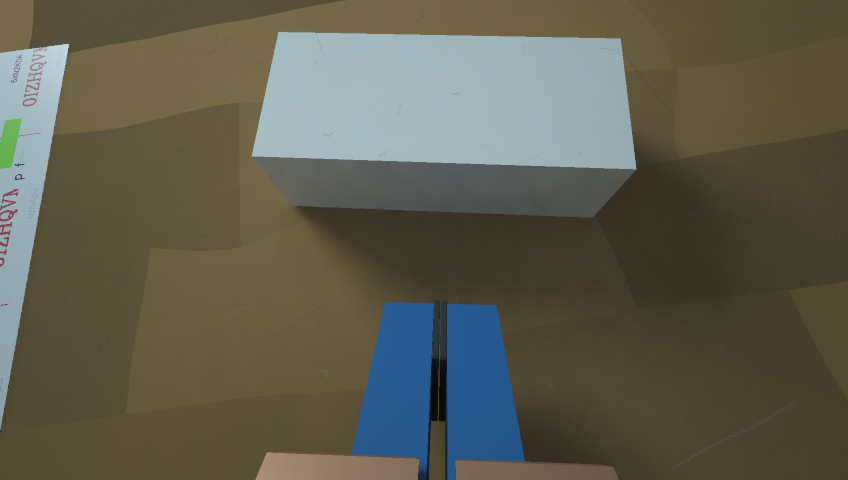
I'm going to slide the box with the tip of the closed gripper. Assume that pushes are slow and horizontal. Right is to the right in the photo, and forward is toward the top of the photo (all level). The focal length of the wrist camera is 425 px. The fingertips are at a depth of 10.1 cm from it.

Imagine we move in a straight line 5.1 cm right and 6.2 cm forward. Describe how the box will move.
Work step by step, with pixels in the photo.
The push goes from (439, 329) to (618, 104).
In the photo, it goes mostly up.
The center of mass is at (442, 129).
The push's line passes right of the center of mass.
Pushing up, right of the center of mass, turns it counterclockwise.
Answer: It slides, and turns counterclockwise by about 30° (seen from above).

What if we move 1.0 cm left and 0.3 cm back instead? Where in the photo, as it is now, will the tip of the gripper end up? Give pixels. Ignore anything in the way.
(398, 343)

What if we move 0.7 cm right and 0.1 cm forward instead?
(471, 326)
